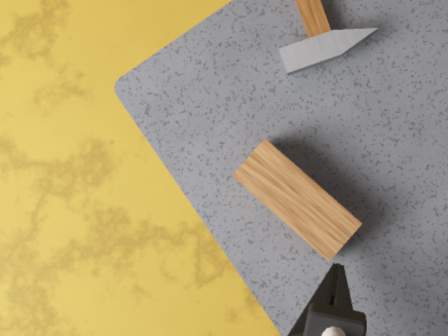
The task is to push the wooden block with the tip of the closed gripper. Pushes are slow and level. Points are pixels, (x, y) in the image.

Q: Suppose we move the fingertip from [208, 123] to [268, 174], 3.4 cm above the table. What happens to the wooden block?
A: It slides along with almost no turn.
